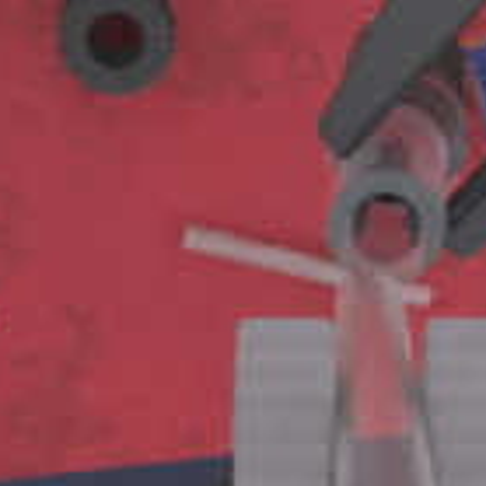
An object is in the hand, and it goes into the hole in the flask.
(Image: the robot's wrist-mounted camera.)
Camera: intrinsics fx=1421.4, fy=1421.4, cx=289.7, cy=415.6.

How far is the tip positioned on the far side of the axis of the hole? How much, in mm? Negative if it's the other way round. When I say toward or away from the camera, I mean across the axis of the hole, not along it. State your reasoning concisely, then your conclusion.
Tip at [369, 304], hole at [385, 228]
Gap along the axis ≈ 19.2 mm
Pushed straight in, it lands at [377, 243]
Its miss has a component of 16.0 px farther from the camera
Scale that way ≈ 8.48 px/mm
Offset = 16.0 / 8.48 = 1.9 mm
Final answer: +1.9
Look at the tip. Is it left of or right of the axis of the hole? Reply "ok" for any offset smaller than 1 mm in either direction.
ok
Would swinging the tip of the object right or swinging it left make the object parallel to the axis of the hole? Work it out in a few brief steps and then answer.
Tip at [369, 304]
30 mm back along its center line: [378, 411]
If it were straight, that would be at [351, 436]
The difference has a component of 23.5 px right
At about 12.26 px/mm, that's 23.5 / 12.26 = 1.9 mm
Its tail end leans asin(1.9 / 30) = 4° that way, so its tip points left
Final answer: right
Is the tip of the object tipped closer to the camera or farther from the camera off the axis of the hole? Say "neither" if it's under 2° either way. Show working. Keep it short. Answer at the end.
If it were straight, the object would be seen about 21° from end-on
It's seen about 17° from end-on
Its tail end leans 21 - 17 = 4° closer to the camera, so its tip points farther from the camera
Final answer: farther
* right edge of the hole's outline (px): [422, 233]
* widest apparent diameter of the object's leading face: 69 px
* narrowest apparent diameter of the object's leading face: 66 px
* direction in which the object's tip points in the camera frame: [0.03, -0.36, 0.93]
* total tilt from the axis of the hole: 6°
